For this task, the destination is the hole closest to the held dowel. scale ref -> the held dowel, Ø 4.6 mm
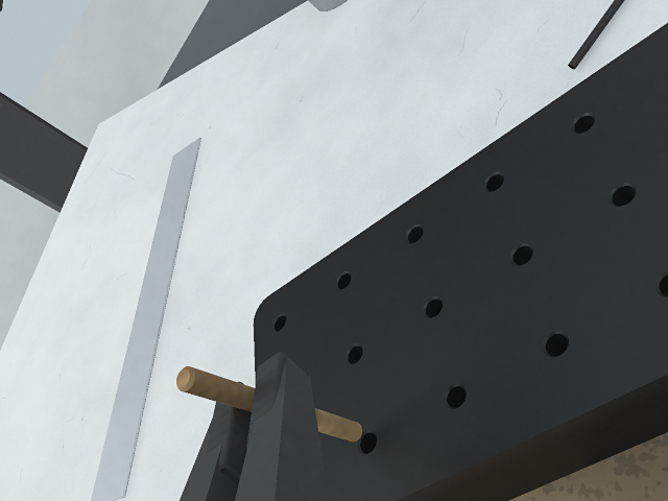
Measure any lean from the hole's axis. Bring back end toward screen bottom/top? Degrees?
Toward screen top, 5°
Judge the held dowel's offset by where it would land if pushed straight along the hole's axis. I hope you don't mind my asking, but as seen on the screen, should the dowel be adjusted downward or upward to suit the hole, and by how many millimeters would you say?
Downward, 0.8 mm
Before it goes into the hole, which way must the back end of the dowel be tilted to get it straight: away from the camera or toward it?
The back end must be tilted 11° away from the camera.
